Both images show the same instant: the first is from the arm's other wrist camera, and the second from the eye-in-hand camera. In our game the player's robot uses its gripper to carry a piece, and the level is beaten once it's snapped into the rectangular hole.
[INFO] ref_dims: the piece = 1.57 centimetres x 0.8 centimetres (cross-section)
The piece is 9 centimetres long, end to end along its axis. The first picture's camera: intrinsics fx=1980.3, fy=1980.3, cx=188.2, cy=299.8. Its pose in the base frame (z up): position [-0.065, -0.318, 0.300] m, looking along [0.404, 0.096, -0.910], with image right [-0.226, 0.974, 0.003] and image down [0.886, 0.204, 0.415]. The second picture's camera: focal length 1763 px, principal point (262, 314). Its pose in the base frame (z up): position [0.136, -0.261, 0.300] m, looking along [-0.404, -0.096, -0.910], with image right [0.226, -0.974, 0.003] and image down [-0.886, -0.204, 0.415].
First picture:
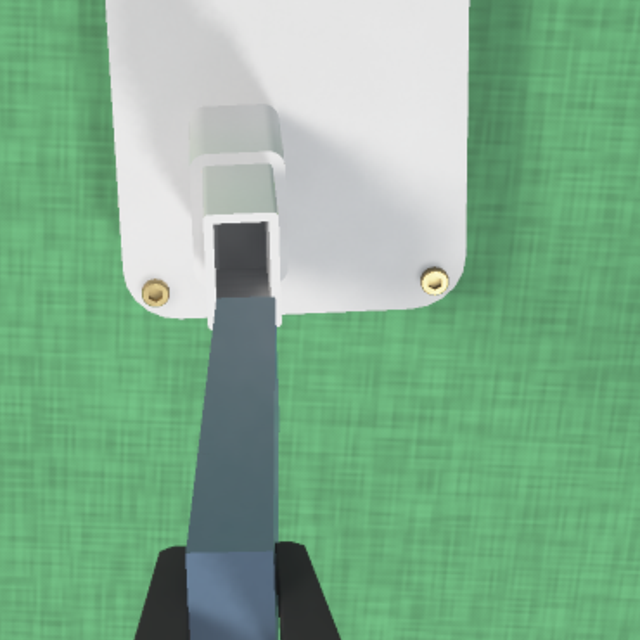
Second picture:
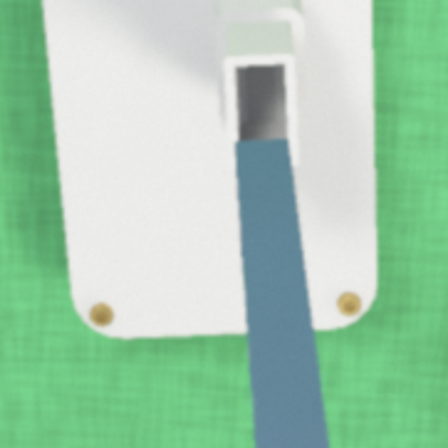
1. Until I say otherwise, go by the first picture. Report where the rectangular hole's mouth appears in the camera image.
(242, 272)
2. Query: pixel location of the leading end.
(247, 352)
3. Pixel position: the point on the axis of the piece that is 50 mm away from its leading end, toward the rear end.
(240, 479)
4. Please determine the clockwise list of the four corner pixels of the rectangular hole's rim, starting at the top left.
(212, 223), (269, 221), (272, 319), (217, 321)
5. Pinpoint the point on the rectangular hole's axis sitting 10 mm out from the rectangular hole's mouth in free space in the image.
(244, 299)
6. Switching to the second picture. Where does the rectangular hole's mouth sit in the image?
(261, 112)
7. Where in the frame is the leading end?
(263, 187)
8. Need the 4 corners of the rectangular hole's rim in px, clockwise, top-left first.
(233, 65), (285, 63), (289, 158), (238, 160)
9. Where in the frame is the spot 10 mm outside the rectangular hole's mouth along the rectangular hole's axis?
(261, 132)
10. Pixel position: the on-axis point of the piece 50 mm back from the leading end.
(284, 390)
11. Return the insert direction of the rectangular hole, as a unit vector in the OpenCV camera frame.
[0.00, -0.42, 0.91]
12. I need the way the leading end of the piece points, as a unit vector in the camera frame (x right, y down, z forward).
[-0.05, -0.56, 0.83]
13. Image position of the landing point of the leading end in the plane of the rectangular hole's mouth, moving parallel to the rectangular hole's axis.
(262, 120)
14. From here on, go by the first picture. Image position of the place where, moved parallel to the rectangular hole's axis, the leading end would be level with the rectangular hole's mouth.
(241, 263)
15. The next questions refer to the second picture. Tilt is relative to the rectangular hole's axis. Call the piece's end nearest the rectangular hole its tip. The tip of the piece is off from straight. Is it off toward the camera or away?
toward
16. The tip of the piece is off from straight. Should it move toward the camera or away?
away
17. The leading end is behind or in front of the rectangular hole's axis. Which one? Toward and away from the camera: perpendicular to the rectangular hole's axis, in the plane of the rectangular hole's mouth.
behind
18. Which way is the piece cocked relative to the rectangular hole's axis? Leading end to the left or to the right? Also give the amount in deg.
left, 2.6°
